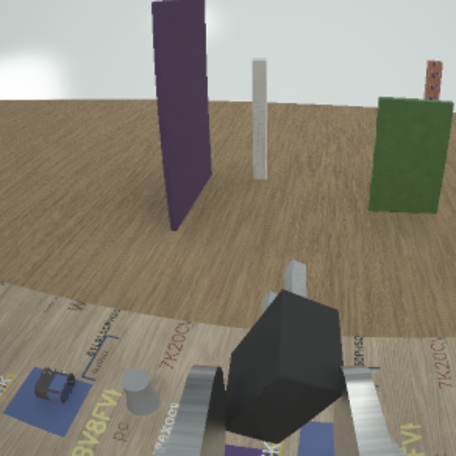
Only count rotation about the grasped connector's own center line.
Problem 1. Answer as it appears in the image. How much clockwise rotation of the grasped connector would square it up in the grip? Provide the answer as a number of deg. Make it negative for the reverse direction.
-28
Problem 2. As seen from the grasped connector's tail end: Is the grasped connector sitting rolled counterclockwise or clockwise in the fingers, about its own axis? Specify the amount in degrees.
28 degrees clockwise
